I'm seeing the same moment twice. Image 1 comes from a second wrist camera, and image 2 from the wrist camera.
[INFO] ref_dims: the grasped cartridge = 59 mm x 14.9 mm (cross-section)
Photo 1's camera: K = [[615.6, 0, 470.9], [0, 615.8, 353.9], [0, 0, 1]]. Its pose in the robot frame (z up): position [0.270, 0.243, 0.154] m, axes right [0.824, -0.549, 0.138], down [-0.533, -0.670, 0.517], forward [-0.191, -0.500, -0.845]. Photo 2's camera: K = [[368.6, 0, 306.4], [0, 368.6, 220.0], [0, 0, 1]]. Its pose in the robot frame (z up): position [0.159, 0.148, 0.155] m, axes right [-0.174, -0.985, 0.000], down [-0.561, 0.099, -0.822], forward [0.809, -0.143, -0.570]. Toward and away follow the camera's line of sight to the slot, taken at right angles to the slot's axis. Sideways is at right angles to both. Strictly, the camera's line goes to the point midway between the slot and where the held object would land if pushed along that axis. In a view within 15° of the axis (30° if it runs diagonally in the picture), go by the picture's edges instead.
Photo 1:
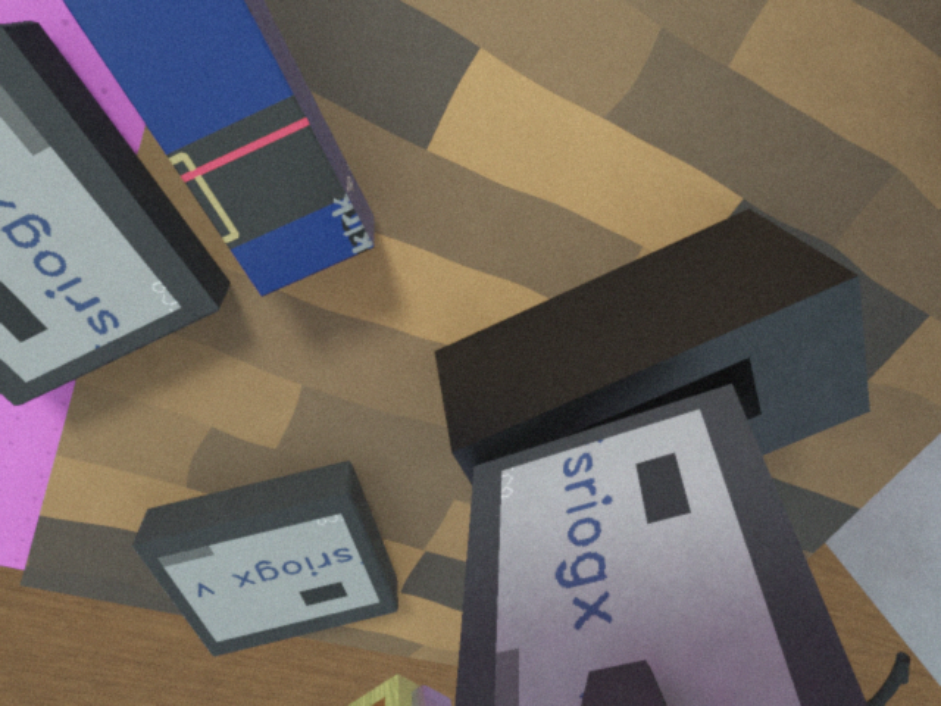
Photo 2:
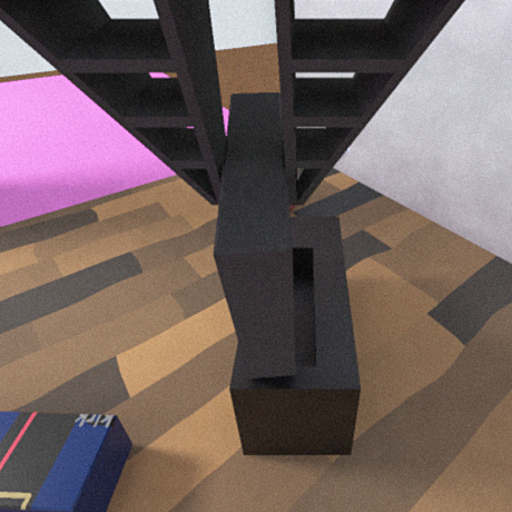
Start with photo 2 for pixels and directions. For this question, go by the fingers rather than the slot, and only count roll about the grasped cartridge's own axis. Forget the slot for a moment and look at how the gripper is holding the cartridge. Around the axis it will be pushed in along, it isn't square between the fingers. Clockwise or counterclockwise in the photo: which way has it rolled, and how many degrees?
counterclockwise, 4.7 degrees

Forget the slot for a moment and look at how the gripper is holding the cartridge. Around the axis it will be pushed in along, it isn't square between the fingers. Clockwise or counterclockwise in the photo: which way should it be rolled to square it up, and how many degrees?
clockwise, 4.7 degrees

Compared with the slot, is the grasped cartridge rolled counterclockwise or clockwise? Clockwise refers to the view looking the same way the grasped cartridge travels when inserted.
Counterclockwise

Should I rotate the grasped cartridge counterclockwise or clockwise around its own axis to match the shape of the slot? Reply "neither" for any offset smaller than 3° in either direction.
Clockwise

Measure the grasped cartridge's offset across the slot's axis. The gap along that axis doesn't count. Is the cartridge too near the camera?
Yes

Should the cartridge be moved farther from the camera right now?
Yes

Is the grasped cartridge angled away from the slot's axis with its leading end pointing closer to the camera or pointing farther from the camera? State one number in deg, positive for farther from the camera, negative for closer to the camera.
13.0

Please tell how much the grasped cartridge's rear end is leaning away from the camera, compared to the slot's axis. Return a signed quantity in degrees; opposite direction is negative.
-13.0
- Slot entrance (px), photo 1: [630, 439]
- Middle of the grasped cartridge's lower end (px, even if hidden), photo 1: [605, 447]
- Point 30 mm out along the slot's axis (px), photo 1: [685, 535]
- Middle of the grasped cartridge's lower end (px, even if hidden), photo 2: [270, 297]
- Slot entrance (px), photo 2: [291, 296]
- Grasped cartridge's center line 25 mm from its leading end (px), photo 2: [266, 257]
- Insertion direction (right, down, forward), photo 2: [0.00, 0.82, 0.57]
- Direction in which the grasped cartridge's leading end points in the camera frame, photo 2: [-0.01, 0.67, 0.74]
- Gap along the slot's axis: 6.6 mm
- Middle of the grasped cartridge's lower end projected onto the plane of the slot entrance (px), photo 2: [271, 309]
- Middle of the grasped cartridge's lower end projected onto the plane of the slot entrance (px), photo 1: [596, 429]

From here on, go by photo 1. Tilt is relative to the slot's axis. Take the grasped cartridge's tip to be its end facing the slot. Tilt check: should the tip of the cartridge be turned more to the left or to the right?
left

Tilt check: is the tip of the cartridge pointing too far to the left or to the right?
right
